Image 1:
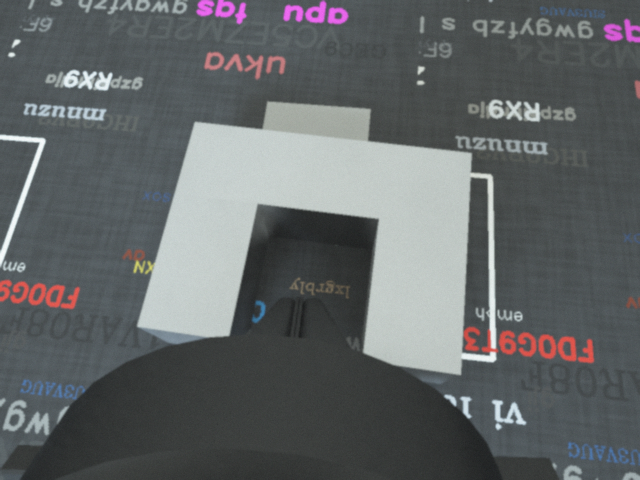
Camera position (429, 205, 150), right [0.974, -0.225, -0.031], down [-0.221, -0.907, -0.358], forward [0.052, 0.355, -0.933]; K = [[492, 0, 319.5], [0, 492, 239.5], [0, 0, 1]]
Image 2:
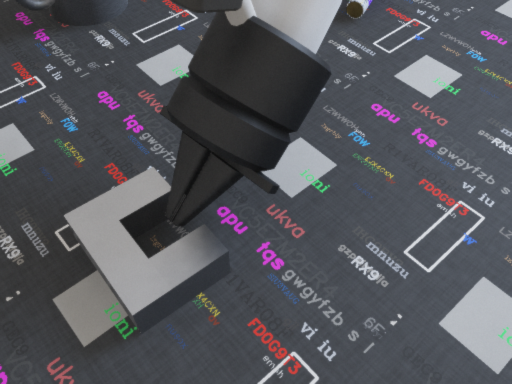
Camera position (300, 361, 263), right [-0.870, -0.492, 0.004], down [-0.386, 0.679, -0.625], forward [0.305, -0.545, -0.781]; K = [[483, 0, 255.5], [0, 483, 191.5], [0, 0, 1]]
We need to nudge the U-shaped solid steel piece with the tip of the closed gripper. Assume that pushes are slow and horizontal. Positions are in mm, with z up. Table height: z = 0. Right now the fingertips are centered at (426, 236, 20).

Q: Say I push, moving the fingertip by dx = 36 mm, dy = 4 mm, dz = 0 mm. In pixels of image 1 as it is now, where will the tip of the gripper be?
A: (423, 267)

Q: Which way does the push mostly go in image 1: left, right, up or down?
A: right

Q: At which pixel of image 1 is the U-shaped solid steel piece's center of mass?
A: (317, 237)

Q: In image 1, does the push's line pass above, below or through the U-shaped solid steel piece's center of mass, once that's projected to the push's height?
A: Below it

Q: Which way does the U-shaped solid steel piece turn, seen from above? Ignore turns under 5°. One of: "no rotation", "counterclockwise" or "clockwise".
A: counterclockwise

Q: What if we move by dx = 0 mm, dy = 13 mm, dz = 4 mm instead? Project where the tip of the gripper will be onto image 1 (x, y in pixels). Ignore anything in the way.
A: (288, 258)
